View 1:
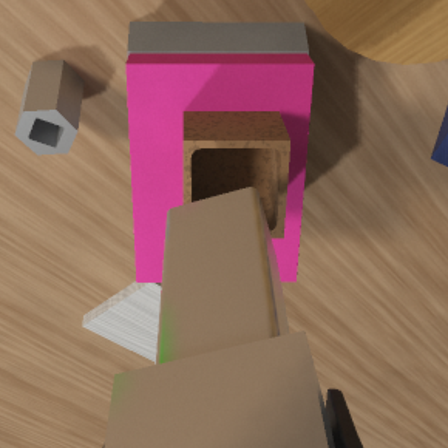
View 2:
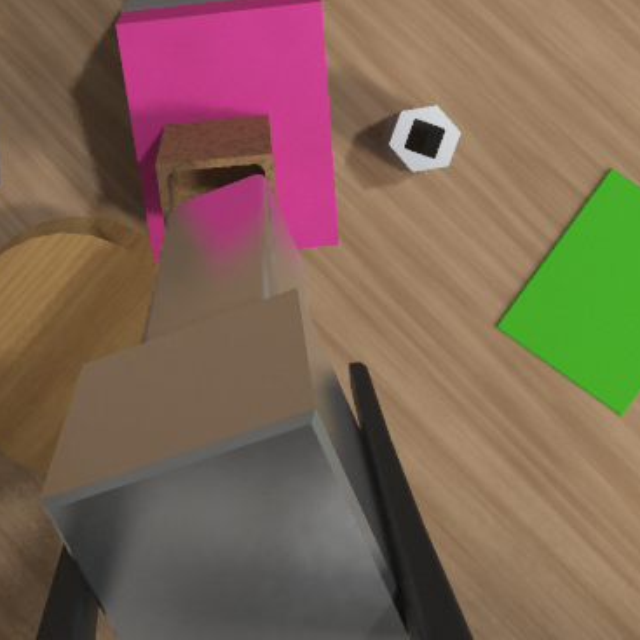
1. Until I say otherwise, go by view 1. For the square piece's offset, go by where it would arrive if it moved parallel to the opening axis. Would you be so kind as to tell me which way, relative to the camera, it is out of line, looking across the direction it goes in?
Away from the camera
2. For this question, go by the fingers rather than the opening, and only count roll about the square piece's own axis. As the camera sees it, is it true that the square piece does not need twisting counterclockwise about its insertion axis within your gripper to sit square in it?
Yes
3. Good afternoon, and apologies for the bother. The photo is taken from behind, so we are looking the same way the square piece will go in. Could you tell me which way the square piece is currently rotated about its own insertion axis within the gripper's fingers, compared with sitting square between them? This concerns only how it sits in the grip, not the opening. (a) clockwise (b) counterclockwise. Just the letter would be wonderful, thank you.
b
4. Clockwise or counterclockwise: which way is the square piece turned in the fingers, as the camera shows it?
counterclockwise
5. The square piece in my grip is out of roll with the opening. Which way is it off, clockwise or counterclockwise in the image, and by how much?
Counterclockwise, by 16.8°.
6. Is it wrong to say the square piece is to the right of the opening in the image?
Yes
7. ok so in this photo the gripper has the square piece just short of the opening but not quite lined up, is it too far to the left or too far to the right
too far to the left
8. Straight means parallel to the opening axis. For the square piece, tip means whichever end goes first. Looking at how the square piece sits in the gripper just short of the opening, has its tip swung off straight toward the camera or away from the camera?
Its tip has swung 4.6° toward the camera.
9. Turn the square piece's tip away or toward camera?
away
